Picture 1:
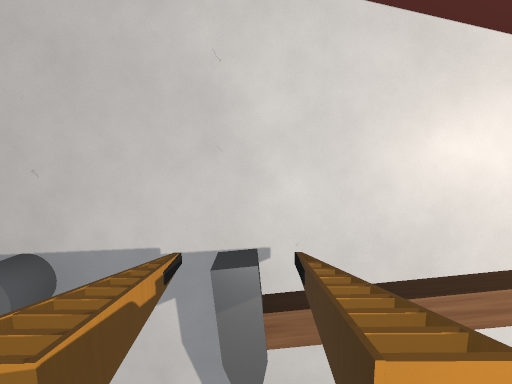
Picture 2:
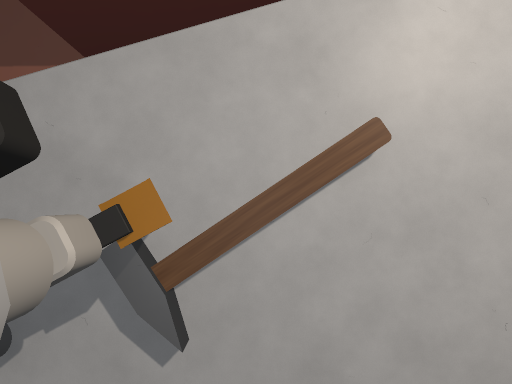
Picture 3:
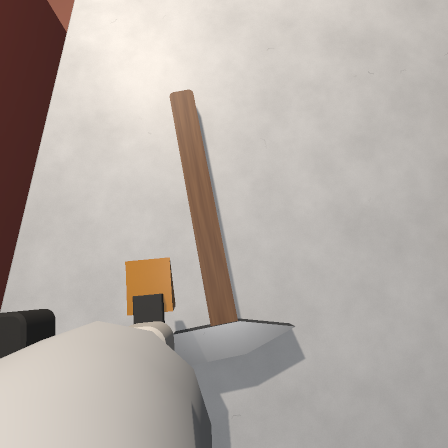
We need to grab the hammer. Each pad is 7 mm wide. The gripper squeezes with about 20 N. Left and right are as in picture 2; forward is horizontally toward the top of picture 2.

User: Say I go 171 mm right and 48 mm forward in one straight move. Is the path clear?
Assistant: No
